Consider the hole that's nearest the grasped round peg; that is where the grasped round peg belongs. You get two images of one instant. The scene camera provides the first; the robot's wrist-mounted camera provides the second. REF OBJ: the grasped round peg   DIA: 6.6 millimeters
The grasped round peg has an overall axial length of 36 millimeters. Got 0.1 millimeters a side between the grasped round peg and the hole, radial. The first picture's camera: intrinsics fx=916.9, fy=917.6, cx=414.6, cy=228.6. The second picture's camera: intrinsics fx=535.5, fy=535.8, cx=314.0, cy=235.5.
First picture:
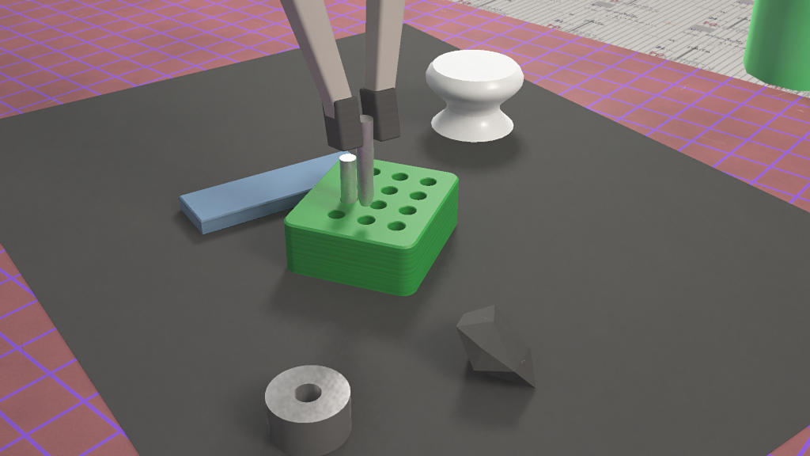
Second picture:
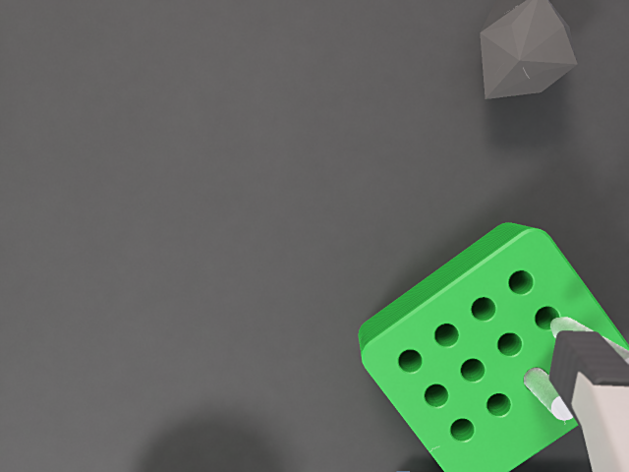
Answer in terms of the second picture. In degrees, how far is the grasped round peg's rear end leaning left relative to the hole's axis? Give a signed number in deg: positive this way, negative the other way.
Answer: 0

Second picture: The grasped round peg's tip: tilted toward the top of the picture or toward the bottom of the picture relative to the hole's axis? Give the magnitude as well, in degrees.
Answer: 0°
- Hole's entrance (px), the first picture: [366, 219]
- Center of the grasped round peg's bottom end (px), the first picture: [365, 203]
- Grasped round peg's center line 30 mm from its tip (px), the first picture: [364, 134]
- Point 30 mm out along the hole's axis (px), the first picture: [364, 151]
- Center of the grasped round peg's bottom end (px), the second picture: [558, 325]
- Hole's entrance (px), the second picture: [547, 318]
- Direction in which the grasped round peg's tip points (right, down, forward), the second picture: [0.04, -0.09, 0.99]
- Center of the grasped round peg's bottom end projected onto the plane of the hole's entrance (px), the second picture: [547, 318]
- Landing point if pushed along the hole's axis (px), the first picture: [366, 219]

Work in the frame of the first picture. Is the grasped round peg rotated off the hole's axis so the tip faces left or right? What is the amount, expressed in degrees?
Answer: 0°

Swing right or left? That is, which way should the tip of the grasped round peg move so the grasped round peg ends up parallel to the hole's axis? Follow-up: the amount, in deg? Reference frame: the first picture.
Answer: 0°
